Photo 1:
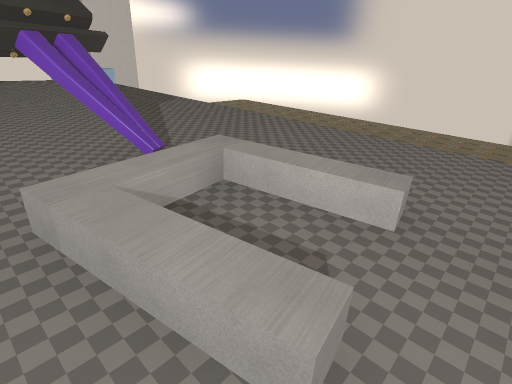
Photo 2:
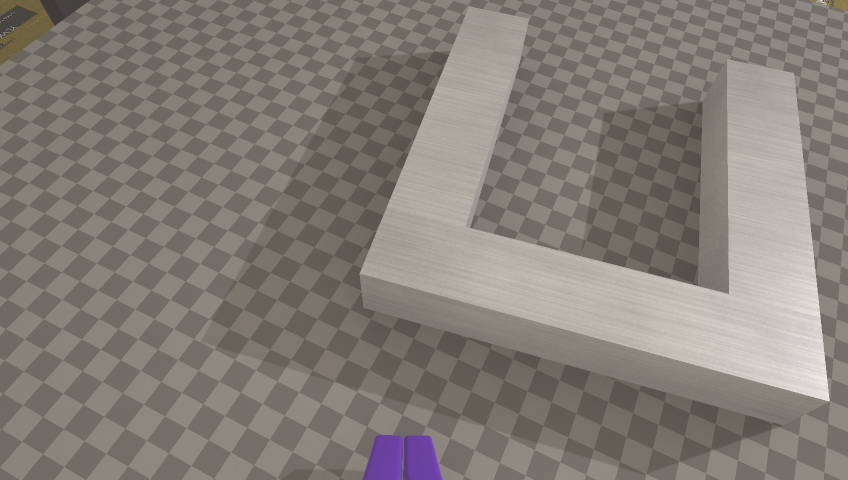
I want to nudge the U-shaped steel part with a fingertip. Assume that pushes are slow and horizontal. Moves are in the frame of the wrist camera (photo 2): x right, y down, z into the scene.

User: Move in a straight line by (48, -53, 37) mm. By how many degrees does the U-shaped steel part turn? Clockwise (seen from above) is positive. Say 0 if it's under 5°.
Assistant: 0

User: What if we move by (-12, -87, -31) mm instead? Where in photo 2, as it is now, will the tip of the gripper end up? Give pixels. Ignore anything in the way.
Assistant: (348, 127)
